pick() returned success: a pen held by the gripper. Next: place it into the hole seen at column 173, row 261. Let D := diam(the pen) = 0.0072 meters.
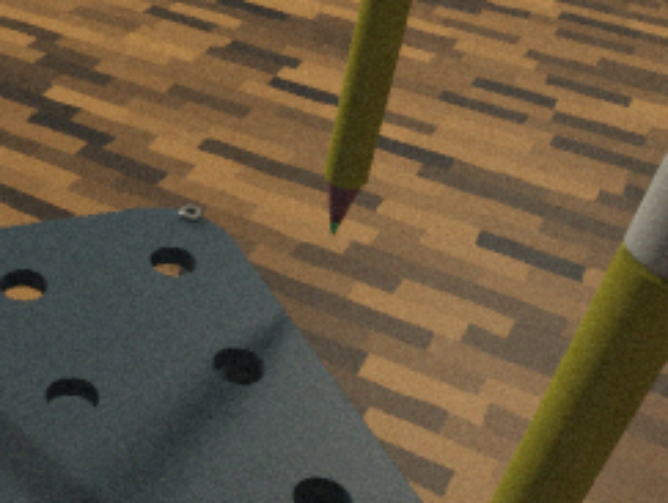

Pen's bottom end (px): (332,233)
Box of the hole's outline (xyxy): [149, 246, 196, 275]
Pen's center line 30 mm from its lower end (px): (368,78)
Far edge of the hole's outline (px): (177,247)
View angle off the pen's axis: 55°
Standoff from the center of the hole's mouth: 10 mm
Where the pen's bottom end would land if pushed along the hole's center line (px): (320,278)
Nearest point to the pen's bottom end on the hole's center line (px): (180,216)
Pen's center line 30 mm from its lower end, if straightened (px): (375,78)

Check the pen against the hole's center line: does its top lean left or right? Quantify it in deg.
Left, 2°
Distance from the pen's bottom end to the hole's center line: 27 mm
